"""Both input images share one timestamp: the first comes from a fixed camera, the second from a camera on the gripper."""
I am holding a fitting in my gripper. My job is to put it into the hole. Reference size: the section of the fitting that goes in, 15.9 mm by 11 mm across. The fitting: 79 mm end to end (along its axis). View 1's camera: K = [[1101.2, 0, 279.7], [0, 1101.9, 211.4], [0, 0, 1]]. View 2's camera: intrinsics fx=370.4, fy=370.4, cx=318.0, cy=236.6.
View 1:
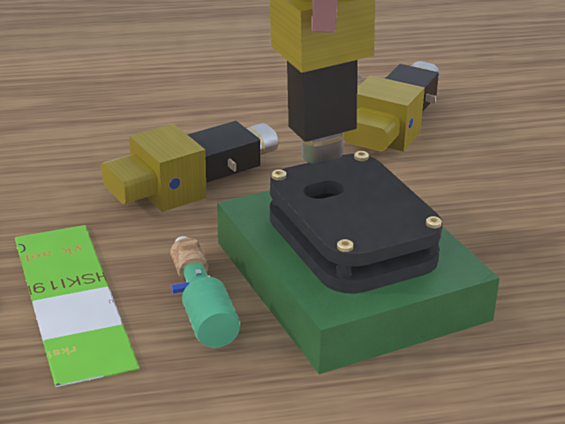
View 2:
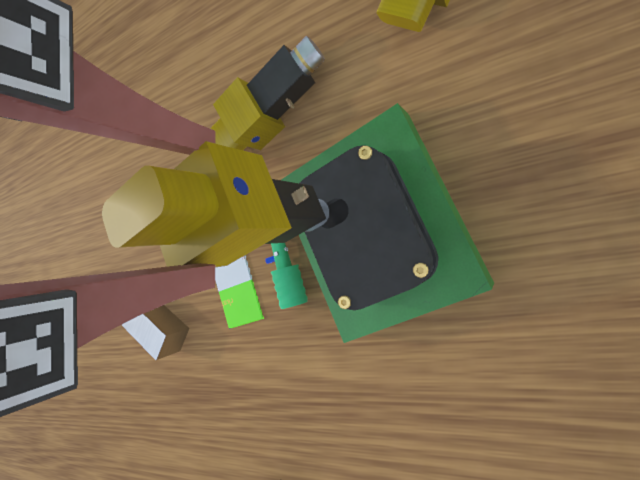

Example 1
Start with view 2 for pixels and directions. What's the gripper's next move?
Swing the fitting's back end 2° toward the camera, pivoting on its leading end. Move the fitting 0.13 cm up in the image and 0.09 cm toward the camera. Then slide it straight in.
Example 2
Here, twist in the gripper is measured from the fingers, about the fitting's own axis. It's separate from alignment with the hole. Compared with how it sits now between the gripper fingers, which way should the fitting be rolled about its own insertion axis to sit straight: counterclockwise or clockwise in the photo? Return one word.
clockwise
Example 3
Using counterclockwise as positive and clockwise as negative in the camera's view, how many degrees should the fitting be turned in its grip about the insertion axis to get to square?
-27°
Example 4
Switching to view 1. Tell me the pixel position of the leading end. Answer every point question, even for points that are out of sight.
[322, 155]
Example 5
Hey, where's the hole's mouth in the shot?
[323, 189]
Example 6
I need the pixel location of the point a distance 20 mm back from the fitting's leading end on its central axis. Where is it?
[322, 106]
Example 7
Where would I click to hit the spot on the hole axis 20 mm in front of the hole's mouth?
[325, 143]
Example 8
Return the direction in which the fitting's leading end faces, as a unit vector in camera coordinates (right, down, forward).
[0.03, 0.84, 0.53]
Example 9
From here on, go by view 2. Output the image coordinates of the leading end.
[313, 215]
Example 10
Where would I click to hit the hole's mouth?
[332, 213]
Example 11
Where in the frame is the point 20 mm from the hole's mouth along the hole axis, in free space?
[310, 212]
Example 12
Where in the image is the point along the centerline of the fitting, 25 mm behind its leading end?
[276, 214]
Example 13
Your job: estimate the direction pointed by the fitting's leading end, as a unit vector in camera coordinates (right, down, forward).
[0.51, -0.03, 0.86]
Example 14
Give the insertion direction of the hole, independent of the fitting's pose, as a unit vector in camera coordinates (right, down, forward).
[0.47, -0.03, 0.88]
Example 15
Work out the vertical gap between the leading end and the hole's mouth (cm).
1.55
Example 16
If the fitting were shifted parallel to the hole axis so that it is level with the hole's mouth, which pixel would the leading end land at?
[330, 216]
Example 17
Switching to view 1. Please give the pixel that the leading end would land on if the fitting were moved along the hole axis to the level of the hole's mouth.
[321, 191]
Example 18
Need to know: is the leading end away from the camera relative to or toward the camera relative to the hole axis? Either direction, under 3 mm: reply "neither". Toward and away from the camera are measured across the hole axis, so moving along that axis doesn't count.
neither
